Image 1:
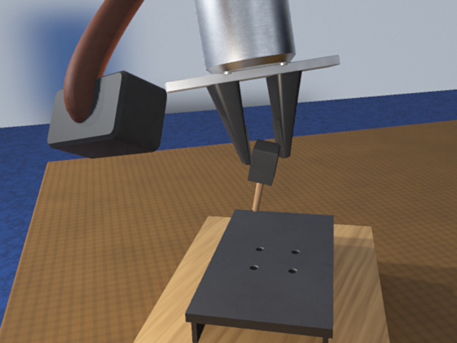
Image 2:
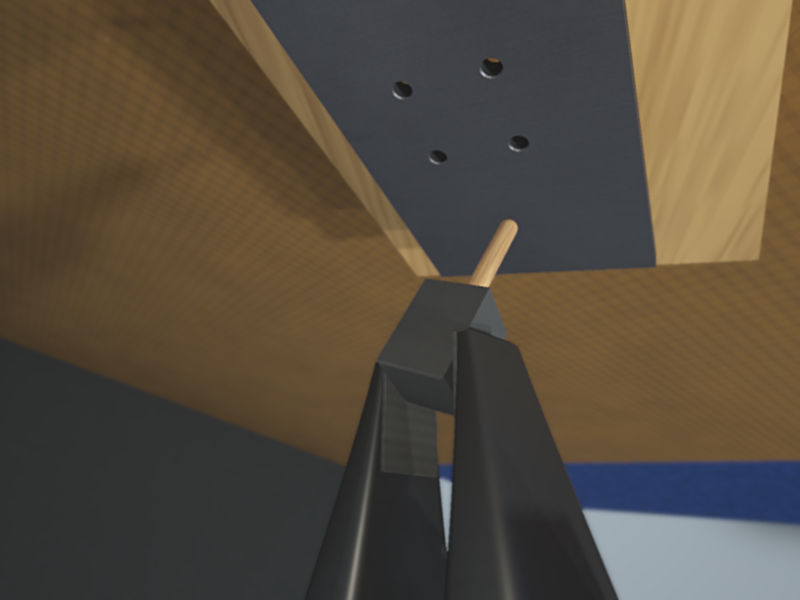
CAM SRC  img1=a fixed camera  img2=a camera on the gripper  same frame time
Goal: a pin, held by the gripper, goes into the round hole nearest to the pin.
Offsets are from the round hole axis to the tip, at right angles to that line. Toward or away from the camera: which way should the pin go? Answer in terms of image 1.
Away from the camera
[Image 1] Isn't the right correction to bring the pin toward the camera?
No
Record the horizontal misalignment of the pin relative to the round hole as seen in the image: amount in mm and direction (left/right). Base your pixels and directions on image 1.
2.7 mm left
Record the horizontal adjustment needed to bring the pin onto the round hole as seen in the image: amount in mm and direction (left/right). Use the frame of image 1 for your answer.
2.7 mm right
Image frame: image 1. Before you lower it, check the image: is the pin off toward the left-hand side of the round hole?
Yes
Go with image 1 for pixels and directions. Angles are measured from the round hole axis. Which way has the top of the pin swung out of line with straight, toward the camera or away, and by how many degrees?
Toward the camera, 11°
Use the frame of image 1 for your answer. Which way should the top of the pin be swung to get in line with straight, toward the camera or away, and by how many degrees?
Away from the camera, 11°
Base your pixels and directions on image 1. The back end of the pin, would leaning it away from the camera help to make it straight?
Yes
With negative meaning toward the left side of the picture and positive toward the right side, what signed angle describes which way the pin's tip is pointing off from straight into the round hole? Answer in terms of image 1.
-9°
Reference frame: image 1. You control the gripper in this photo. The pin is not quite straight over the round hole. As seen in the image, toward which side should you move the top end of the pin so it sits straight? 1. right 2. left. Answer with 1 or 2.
2
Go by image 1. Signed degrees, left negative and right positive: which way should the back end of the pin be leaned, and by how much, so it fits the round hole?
-9°
